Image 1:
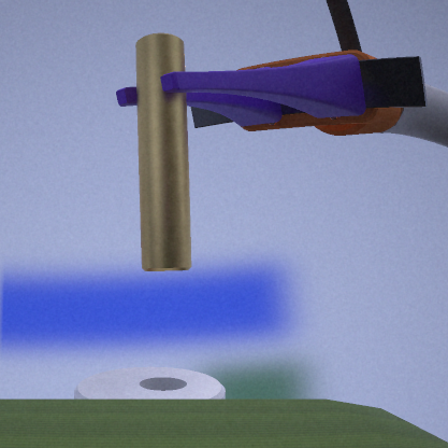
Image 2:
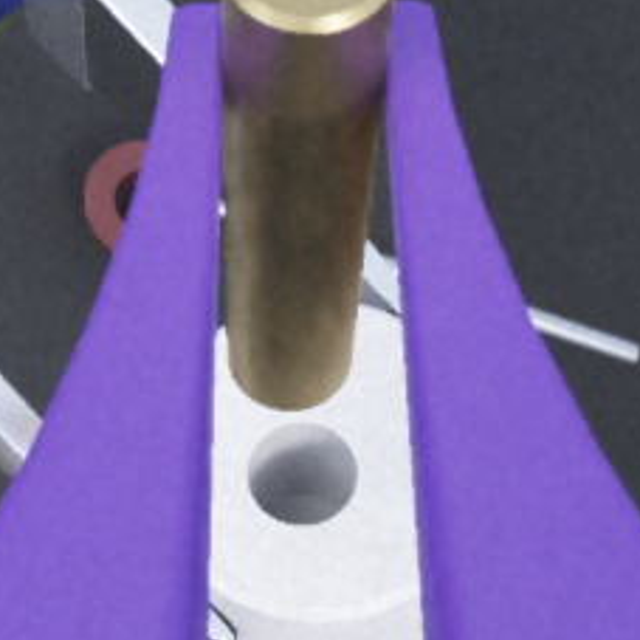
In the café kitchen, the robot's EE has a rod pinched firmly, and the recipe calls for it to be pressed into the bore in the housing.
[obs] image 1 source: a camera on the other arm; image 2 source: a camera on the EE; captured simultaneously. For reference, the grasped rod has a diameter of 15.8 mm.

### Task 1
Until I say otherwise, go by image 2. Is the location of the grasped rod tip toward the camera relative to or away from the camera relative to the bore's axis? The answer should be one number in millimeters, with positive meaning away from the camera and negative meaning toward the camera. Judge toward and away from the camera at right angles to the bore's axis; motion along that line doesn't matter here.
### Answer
0.1

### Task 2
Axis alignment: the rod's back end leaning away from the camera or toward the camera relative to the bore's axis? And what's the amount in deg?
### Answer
away, 1°

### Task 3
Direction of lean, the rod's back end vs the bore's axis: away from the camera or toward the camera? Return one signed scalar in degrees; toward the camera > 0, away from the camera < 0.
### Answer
-1

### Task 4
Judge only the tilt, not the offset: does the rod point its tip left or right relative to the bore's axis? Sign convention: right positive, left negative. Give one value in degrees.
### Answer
-2

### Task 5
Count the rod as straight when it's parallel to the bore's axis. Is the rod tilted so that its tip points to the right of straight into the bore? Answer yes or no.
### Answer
no
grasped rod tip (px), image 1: (166, 270)
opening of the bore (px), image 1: (163, 383)
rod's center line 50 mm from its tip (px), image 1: (162, 118)
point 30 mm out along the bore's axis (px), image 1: (163, 293)
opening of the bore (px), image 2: (302, 473)
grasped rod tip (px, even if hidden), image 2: (289, 357)
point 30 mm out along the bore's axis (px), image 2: (302, 384)
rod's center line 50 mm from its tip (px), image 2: (300, 136)
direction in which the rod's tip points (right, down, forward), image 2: [-0.05, 0.52, 0.85]
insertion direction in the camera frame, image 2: [-0.02, 0.52, 0.86]
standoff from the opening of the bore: 37.6 mm
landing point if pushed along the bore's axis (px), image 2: (291, 473)
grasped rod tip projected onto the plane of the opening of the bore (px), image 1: (166, 384)

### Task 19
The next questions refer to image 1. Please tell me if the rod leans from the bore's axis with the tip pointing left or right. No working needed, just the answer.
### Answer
right

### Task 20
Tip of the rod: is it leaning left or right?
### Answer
Right.
